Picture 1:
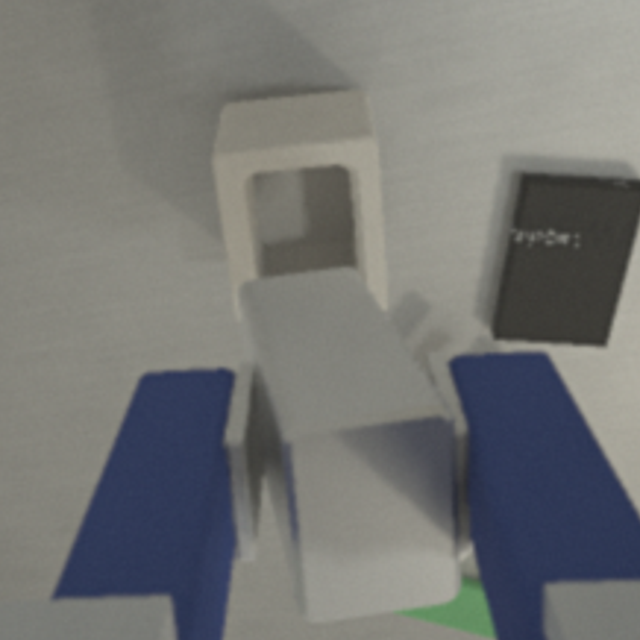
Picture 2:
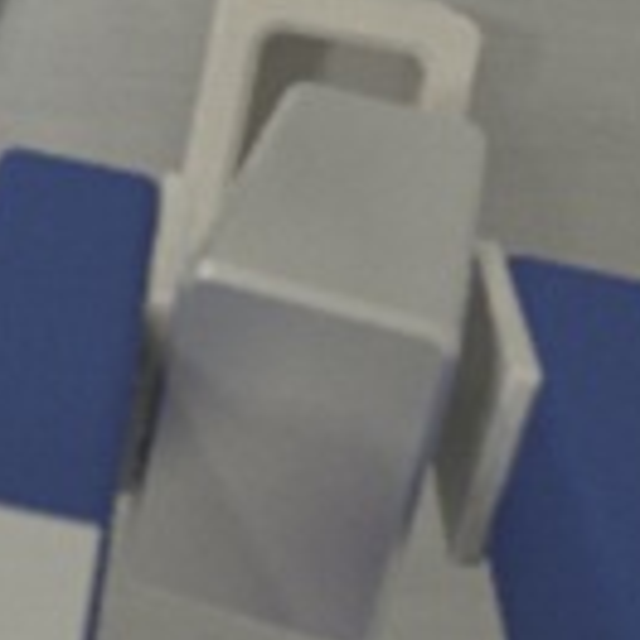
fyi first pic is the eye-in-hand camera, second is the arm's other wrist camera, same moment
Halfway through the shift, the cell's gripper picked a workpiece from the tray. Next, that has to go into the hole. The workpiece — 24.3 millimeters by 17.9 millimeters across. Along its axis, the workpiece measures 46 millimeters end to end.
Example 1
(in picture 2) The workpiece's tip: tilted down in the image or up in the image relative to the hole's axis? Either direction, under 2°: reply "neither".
up

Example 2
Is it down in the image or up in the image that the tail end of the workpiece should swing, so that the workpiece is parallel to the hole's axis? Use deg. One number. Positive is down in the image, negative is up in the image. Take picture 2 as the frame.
-7

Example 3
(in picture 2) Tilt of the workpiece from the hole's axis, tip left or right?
right

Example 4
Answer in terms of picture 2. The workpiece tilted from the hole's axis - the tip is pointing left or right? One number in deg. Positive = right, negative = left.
11
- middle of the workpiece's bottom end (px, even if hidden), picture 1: (303, 349)
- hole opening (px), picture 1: (302, 236)
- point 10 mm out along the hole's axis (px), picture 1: (303, 263)
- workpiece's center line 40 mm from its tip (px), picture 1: (363, 490)
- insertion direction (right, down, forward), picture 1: [0.05, -0.50, 0.87]
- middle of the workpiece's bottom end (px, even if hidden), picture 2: (358, 226)
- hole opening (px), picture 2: (325, 153)
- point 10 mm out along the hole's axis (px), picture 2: (333, 170)
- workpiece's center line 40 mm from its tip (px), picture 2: (293, 423)
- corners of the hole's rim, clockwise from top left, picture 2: (264, 27), (432, 59), (385, 276), (221, 246)
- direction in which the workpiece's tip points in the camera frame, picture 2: [0.23, -0.27, 0.94]
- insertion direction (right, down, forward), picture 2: [0.04, -0.15, 0.99]
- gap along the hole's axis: 36.9 mm
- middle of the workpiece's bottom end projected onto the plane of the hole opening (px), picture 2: (325, 152)
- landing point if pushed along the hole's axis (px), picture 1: (303, 237)
